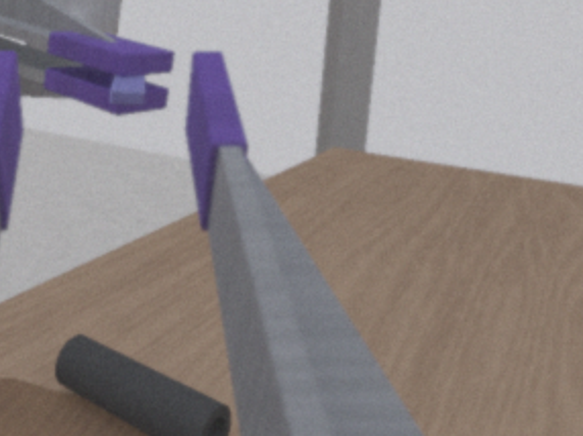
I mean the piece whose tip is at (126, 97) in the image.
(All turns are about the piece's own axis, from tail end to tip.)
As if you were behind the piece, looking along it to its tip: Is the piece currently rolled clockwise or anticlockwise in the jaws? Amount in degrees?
Clockwise, 6°
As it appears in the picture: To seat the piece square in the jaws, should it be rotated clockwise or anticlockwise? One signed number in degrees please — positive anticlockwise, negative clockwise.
-6
